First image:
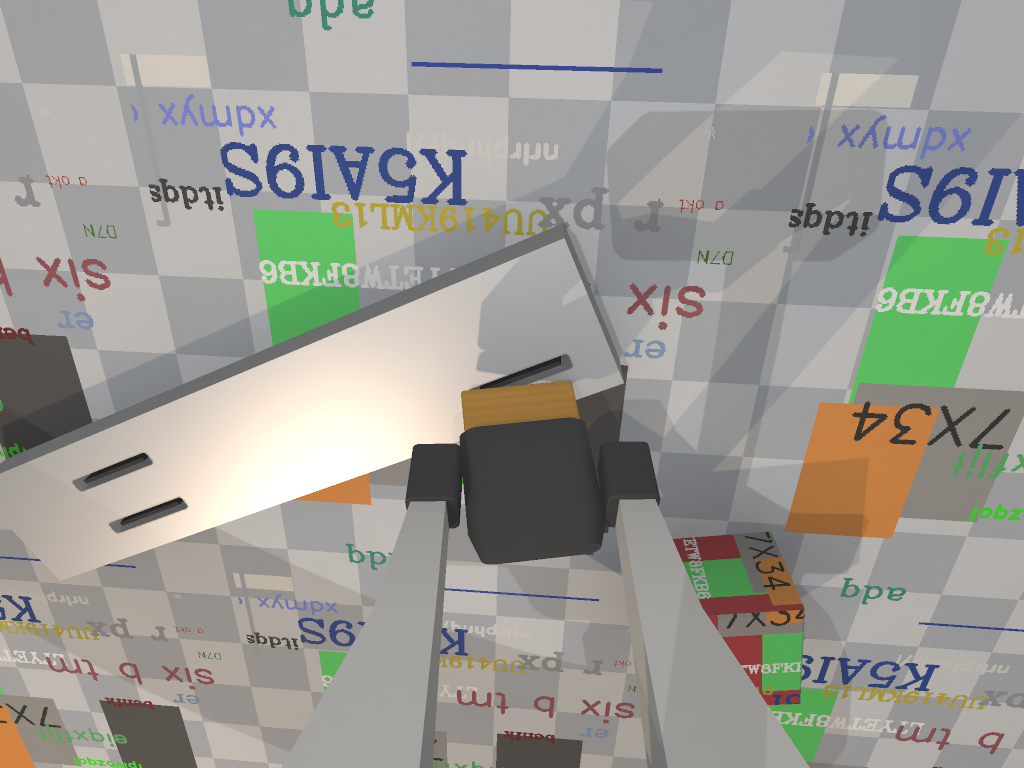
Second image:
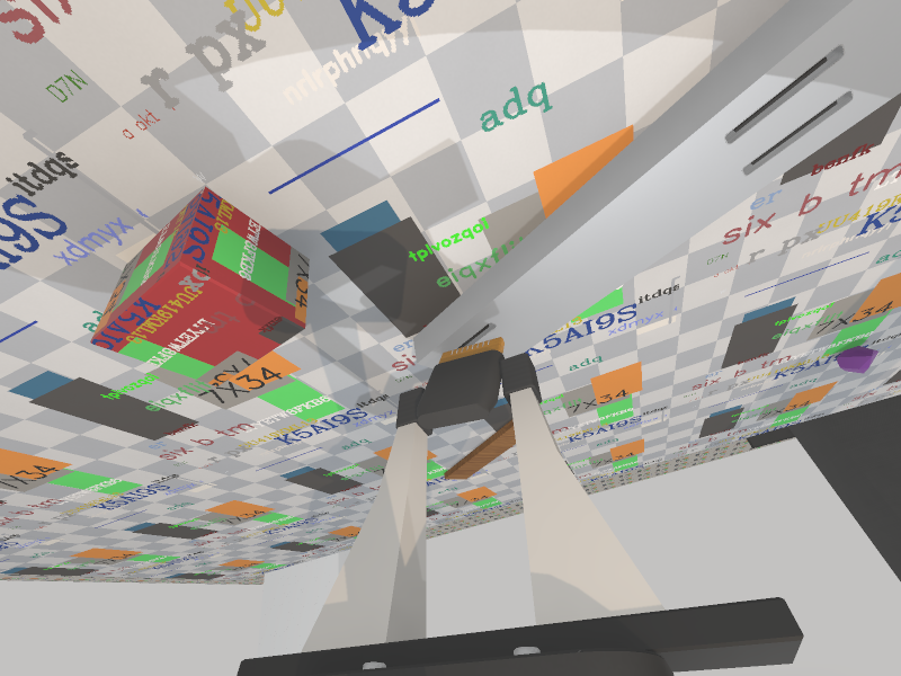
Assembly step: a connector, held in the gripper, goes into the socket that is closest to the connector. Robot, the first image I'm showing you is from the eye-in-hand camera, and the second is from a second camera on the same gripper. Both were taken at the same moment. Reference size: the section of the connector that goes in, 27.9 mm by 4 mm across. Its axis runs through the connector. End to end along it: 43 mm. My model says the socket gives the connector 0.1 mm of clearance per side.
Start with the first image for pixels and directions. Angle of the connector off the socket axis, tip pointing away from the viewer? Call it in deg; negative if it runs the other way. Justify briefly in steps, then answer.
Tip at (516, 389)
30 mm back along its center line: (533, 499)
If it were straight, that would be at (508, 455)
The difference has a component of 51.7 px away from the viewer
At about 3.78 px/mm, that's 51.7 / 3.78 = 13.7 mm
Its tail end leans asin(13.7 / 30) = 27° that way, so its tip points toward the viewer
Final answer: -27

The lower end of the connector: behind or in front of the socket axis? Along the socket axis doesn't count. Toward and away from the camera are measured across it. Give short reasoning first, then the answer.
The first image: tip at (516, 389), socket at (519, 379)
The second image: tip at (472, 348), socket at (470, 342)
Let g be the gap along the axis, d the offset away from the first image's camera, and s the offset to the right in the first image
s ≈ -0.4 mm
In the first image it looks 2.6 mm out along the axis: 0.45 g + 0.89 d = 2.6
In the second image it looks 2.9 mm out along the axis: 0.82 g - 0.56 d + 0.09 s = 2.9
Solving: g = 4.1 mm, d = 0.8 mm
Final answer: Behind

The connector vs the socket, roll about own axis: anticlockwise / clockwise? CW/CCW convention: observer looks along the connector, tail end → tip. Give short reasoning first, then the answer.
Across its tip, its midline runs from (460, 394) to (571, 384)
Matched to the socket, that would run from (466, 406) to (568, 371)
So it's rolled about 24° clockwise
Final answer: Clockwise

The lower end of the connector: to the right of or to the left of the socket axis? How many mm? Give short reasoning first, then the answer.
Tip at (516, 389), socket at (519, 379)
Gap along the axis ≈ 4.2 mm
Pushed straight in, it lands at (517, 381)
Its miss has a component of 1.4 px to the left
Scale that way ≈ 3.91 px/mm
Offset = 1.4 / 3.91 = 0.4 mm
Final answer: Left, 0.4 mm

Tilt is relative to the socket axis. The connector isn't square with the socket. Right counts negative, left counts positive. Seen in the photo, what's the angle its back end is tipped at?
-13°

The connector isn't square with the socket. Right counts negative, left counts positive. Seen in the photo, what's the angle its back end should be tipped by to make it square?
13°

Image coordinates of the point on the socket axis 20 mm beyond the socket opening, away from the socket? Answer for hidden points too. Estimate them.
(514, 418)

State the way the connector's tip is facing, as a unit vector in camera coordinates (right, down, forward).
[-0.11, -0.82, 0.56]

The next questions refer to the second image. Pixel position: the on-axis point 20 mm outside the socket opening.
(480, 381)

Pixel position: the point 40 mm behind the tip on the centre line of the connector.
(453, 411)

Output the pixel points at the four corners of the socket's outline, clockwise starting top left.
(446, 357), (490, 322), (497, 325), (453, 359)

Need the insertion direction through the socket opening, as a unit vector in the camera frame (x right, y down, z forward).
[-0.17, -0.79, 0.59]

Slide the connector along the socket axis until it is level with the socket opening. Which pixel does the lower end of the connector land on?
(470, 340)
